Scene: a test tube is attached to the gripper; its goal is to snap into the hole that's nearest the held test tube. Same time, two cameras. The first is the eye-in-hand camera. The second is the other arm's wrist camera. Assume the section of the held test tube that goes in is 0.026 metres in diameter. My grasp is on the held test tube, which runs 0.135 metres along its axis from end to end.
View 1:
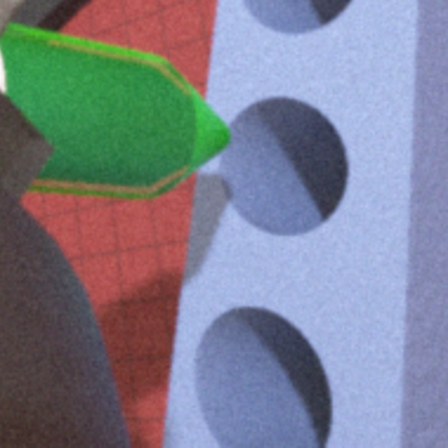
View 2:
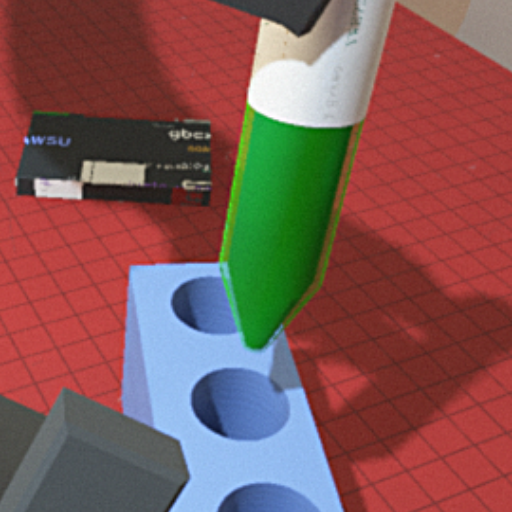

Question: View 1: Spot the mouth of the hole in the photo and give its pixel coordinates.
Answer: (279, 163)
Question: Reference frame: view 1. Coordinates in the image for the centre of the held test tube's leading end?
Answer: (216, 135)
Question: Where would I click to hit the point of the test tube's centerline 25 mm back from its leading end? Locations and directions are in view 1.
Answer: (131, 122)
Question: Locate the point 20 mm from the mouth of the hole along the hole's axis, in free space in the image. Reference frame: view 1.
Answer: (227, 143)
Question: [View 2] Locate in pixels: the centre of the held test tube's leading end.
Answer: (254, 346)
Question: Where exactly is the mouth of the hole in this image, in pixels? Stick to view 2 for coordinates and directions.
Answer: (240, 402)
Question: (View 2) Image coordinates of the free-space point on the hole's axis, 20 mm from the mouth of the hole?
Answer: (250, 353)
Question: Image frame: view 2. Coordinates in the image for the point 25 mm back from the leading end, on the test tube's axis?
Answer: (271, 266)
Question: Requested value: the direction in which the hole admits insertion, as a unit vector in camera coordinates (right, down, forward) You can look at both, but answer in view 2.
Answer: [0.00, 0.72, 0.70]
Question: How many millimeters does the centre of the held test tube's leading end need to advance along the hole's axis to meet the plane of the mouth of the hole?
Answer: 23.4 mm
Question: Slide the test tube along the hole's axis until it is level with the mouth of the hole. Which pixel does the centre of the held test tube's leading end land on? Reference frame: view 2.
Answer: (242, 404)
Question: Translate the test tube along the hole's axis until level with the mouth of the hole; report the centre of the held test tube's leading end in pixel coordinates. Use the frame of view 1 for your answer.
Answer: (277, 159)
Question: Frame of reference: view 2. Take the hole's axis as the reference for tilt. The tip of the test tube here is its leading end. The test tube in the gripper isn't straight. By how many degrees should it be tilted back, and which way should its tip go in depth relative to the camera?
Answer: 9°, tip away from the camera
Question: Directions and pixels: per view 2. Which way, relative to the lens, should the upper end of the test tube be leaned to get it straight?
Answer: Toward the lens
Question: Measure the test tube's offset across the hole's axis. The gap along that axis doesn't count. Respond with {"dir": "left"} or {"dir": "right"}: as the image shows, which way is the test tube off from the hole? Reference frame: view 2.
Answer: {"dir": "right"}
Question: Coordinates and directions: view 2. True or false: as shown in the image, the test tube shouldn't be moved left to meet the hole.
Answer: False
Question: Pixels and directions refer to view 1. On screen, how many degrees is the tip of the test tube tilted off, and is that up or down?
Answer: 8°, up
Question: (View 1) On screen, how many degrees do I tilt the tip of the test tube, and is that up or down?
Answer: 8°, down
